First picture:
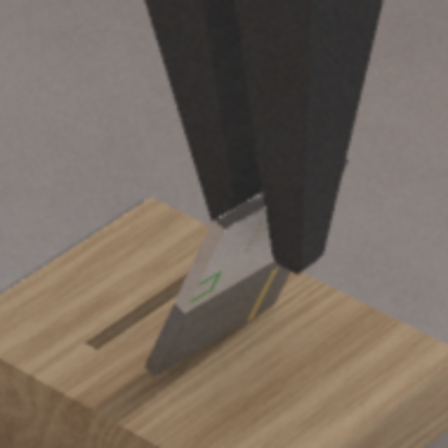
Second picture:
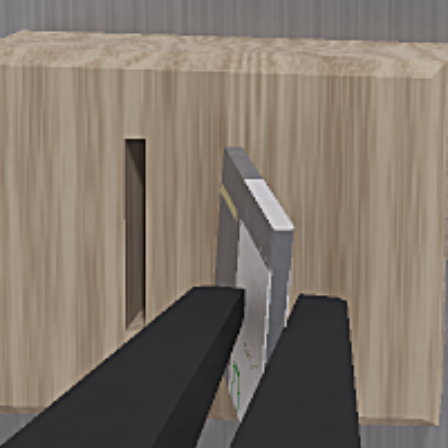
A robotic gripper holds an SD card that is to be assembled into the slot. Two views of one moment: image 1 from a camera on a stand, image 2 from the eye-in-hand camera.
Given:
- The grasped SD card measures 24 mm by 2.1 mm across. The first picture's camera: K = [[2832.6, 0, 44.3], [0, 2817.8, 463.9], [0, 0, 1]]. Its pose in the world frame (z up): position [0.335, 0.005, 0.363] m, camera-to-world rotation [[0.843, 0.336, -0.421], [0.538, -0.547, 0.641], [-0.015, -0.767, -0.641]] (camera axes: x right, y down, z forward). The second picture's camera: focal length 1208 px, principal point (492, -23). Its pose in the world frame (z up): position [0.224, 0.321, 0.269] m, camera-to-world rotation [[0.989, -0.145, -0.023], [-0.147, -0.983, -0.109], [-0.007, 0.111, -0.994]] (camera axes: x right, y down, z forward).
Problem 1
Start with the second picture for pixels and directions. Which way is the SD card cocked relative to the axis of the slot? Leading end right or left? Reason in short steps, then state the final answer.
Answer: Leading end at (225, 241)
30 mm back along its center line: (270, 339)
If it were straight, that would be at (156, 342)
The difference has a component of 109.7 px right
At about 10.14 px/mm, that's 109.7 / 10.14 = 10.8 mm
Its rear end leans asin(10.8 / 30) = 21° that way, so its leading end points left
Final answer: Left

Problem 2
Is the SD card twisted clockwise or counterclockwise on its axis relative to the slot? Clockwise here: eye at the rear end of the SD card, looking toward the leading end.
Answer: Clockwise

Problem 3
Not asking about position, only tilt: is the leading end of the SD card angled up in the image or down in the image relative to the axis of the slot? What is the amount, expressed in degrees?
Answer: Up, 1°

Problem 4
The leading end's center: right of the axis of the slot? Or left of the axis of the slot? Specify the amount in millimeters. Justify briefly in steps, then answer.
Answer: Leading end at (225, 241), slot at (135, 235)
Gap along the axis ≈ 0.7 mm
Pushed straight in, it lands at (227, 240)
Its miss has a component of 91.8 px right
Scale that way ≈ 8.13 px/mm
Offset = 91.8 / 8.13 = 11.3 mm
Final answer: Right, 11.3 mm
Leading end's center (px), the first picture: (209, 336)
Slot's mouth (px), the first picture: (148, 307)
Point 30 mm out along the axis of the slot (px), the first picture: (150, 127)
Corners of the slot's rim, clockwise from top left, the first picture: (83, 342), (198, 265), (211, 272), (97, 350)
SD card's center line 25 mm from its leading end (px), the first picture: (266, 223)
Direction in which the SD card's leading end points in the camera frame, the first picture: [-0.25, 0.56, 0.79]
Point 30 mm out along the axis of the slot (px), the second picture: (43, 334)
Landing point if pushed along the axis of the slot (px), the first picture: (209, 340)
